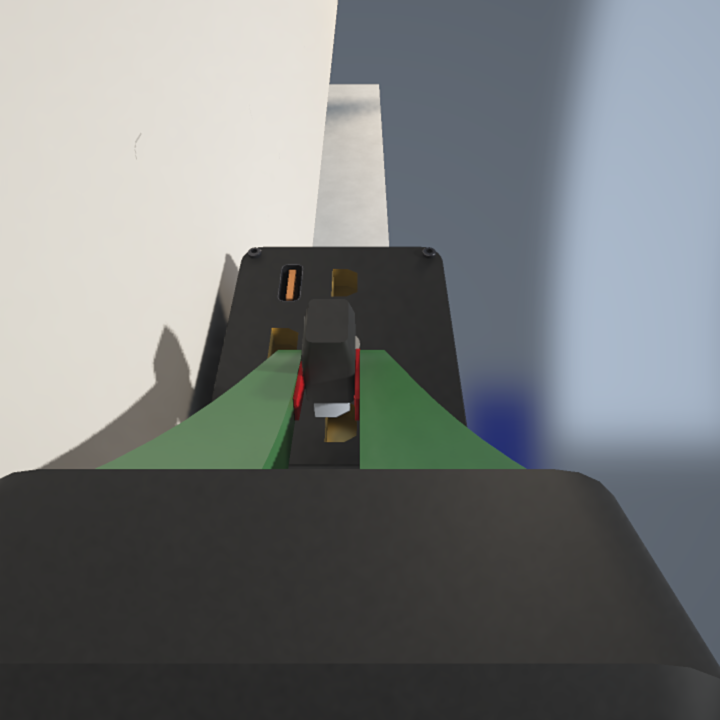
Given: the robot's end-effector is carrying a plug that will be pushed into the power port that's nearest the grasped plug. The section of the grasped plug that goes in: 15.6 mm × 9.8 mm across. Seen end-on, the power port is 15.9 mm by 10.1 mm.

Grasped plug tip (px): (333, 395)
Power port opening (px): (341, 420)
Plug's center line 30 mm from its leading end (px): (328, 327)
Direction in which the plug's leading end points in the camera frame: [0.00, 0.63, 0.78]
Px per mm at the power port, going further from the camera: 2.6
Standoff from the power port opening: 16.1 mm
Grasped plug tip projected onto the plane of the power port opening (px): (335, 424)
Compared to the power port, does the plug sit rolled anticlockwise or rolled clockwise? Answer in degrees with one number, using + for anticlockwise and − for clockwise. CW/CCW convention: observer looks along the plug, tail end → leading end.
0.0
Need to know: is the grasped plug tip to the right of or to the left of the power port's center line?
Left
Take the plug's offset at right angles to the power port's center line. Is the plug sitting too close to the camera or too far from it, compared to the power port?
Too close
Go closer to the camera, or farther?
Farther.
